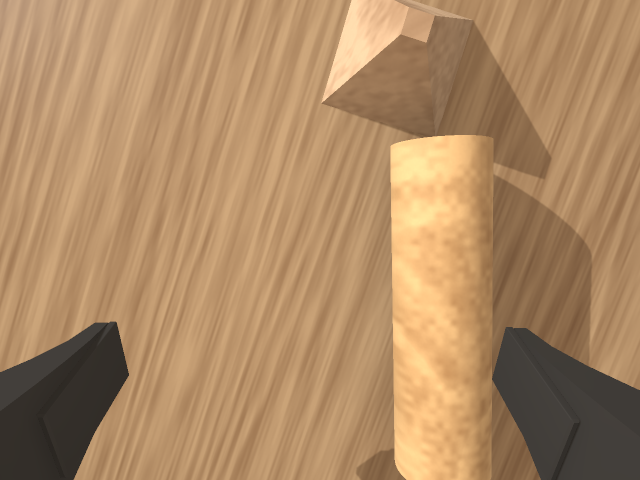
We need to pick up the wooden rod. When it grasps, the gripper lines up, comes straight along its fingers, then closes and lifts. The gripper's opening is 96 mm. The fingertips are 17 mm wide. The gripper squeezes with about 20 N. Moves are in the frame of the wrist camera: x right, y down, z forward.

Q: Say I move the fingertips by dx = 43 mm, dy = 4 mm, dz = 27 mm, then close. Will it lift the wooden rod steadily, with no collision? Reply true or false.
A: true

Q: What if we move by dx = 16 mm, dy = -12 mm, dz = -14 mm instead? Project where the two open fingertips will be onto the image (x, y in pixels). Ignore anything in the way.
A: (165, 310) and (599, 316)

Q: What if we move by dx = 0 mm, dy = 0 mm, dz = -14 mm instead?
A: (90, 366) and (527, 371)
